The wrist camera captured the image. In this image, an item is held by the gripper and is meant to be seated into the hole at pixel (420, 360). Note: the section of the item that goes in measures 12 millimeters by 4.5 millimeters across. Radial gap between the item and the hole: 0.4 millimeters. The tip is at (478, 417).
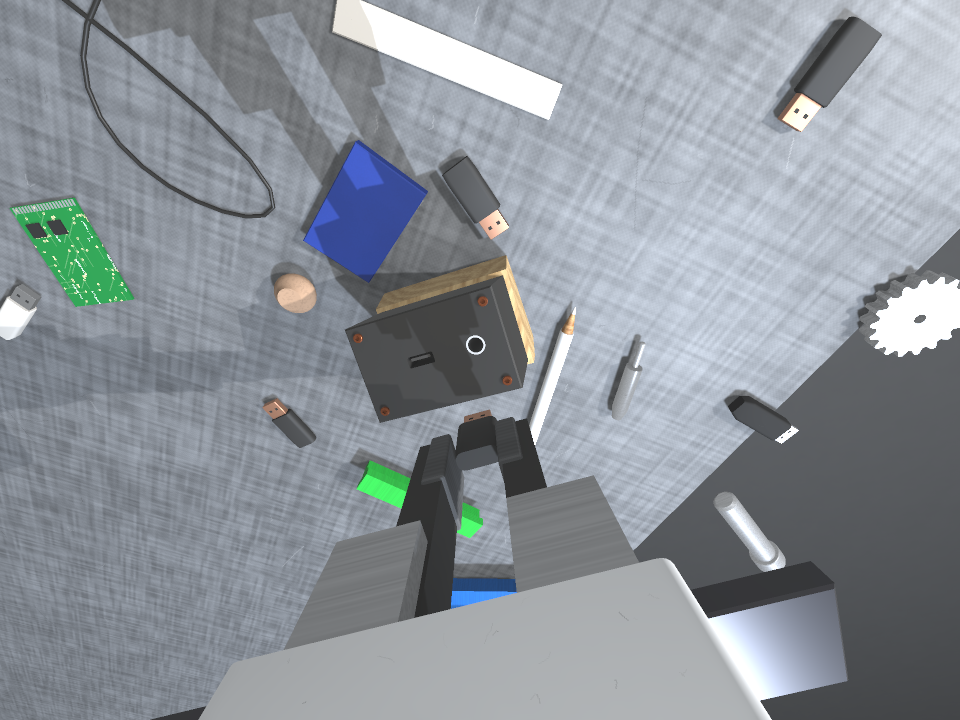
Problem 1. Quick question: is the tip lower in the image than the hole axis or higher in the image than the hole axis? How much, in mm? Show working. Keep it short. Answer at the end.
Tip at (478, 417), hole at (420, 360)
Gap along the axis ≈ 8.7 mm
Pushed straight in, it lands at (481, 410)
Its miss has a component of 46.8 px down in the image
Scale that way ≈ 2.06 px/mm
Offset = 46.8 / 2.06 = 22.7 mm
=> lower, 22.7 mm
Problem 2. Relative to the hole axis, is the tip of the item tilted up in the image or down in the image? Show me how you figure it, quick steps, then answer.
Tip at (478, 417)
30 mm back along its center line: (478, 444)
If it were straight, that would be at (466, 447)
The difference has a component of 3.3 px up in the image
At about 2.39 px/mm, that's 3.3 / 2.39 = 1.4 mm
Its rear end leans asin(1.4 / 30) = 3° that way, so its tip points down in the image
=> down
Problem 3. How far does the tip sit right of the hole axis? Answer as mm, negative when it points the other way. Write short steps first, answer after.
Tip at (478, 417), hole at (420, 360)
Gap along the axis ≈ 8.7 mm
Pushed straight in, it lands at (481, 410)
Its miss has a component of 59.8 px right
Scale that way ≈ 2.12 px/mm
Offset = 59.8 / 2.12 = 28.2 mm
=> 28.2
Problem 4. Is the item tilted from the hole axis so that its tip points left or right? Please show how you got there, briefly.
Tip at (478, 417)
30 mm back along its center line: (478, 444)
If it were straight, that would be at (466, 447)
The difference has a component of 12.0 px right
At about 2.59 px/mm, that's 12.0 / 2.59 = 4.6 mm
Its rear end leans asin(4.6 / 30) = 9° that way, so its tip points left
=> left
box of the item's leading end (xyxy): [464, 409, 492, 425]
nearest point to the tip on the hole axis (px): (415, 365)
